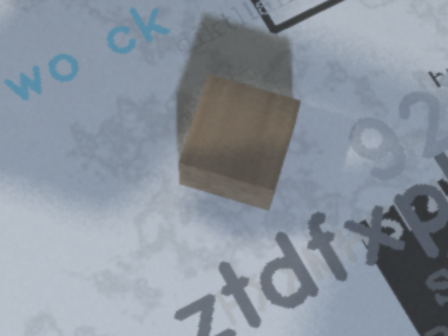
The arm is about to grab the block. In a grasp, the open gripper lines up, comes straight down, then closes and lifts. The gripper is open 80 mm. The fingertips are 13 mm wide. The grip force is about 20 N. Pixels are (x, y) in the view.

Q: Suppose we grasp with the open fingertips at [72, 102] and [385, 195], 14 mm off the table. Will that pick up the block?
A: Yes
